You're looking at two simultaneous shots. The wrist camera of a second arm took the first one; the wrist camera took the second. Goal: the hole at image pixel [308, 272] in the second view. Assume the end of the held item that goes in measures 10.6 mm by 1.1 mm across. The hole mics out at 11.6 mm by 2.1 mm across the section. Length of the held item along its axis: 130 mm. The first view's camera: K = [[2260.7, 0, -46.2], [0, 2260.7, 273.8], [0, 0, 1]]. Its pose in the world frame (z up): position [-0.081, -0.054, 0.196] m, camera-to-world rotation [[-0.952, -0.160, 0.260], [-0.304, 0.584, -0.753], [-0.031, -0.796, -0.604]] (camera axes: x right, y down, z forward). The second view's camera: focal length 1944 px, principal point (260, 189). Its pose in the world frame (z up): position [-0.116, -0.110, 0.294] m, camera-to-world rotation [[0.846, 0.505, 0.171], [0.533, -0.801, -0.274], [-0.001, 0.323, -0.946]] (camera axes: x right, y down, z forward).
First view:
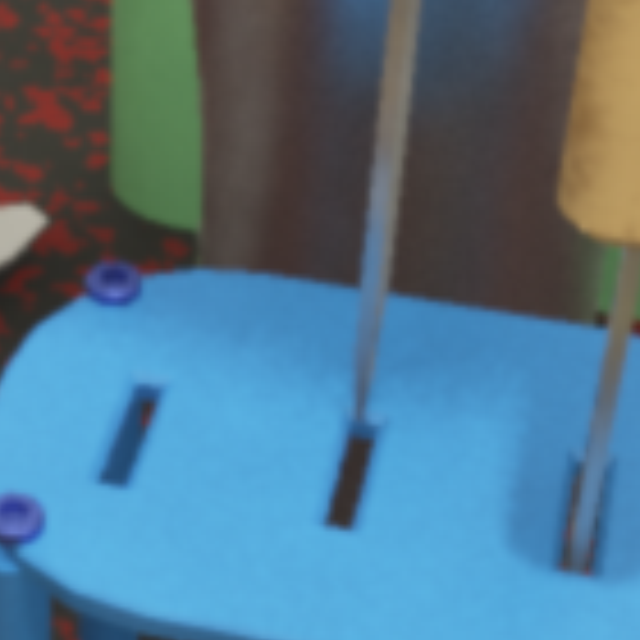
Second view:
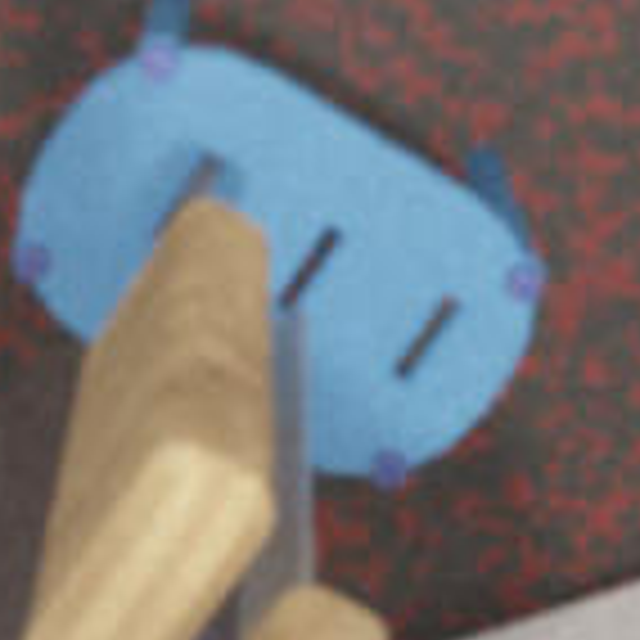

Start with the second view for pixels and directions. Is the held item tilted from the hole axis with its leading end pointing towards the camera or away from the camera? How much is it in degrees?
1° towards
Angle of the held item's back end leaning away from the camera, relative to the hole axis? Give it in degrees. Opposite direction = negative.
1
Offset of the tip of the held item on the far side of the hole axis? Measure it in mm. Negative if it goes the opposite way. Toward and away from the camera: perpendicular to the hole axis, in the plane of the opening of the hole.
5.5
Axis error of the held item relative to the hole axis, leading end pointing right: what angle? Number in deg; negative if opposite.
1
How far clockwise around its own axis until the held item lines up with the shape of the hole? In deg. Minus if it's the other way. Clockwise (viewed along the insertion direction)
2
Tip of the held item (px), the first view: (362, 405)
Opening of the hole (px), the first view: (352, 468)
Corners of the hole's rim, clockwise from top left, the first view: (351, 413), (380, 419), (352, 525), (322, 519)
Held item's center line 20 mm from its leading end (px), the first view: (387, 175)
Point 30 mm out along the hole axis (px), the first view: (388, 112)
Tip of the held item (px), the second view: (280, 319)
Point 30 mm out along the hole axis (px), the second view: (315, 382)
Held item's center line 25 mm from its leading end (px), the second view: (278, 419)
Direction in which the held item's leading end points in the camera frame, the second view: [0.02, -0.35, 0.94]
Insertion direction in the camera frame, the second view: [0.00, -0.32, 0.95]
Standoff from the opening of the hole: 0.4 mm
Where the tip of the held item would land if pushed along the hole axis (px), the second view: (280, 318)
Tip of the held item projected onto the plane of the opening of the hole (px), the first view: (362, 409)
